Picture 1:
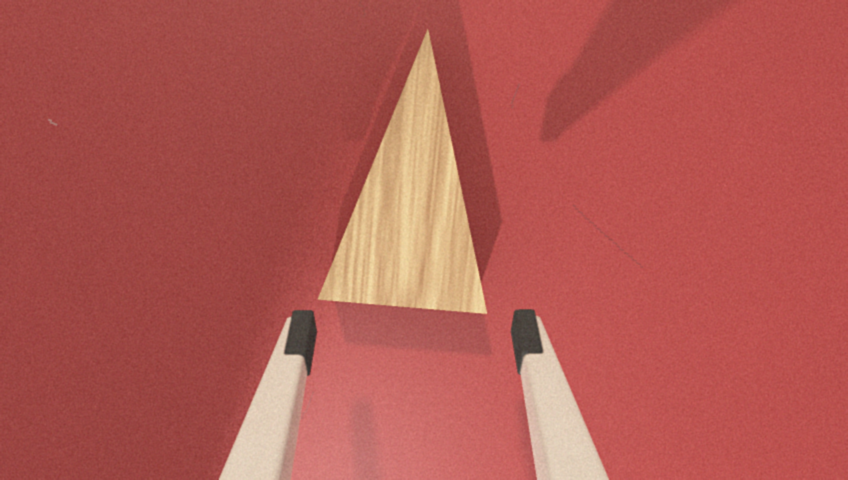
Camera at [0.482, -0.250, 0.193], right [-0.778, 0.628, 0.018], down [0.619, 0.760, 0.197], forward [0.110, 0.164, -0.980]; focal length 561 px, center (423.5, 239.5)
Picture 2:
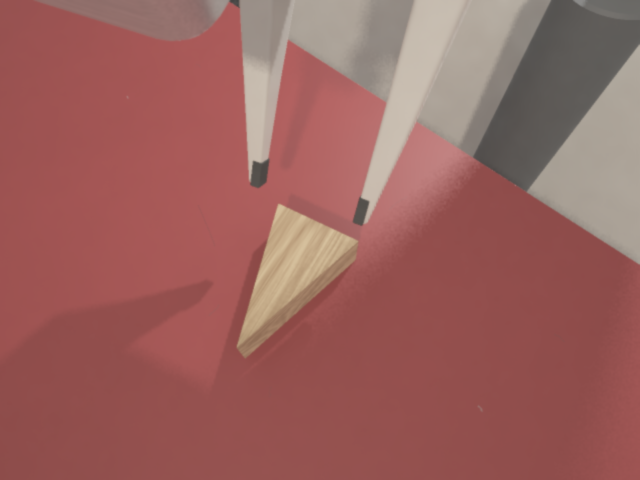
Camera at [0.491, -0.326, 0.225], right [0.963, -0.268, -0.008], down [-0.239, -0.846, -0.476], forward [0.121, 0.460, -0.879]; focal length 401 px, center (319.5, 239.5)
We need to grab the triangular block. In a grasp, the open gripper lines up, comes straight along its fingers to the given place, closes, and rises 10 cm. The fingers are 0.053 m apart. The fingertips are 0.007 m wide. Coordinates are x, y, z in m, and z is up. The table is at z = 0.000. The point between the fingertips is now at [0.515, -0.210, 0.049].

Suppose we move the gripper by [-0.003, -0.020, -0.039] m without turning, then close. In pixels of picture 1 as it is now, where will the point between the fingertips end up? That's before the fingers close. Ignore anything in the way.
[383, 230]

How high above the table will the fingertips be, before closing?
0.010 m

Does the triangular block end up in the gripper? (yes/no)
no

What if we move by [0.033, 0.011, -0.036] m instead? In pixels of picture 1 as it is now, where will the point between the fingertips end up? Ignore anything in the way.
[360, 366]

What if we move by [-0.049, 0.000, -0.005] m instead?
[554, 205]

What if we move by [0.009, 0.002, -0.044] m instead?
[398, 297]
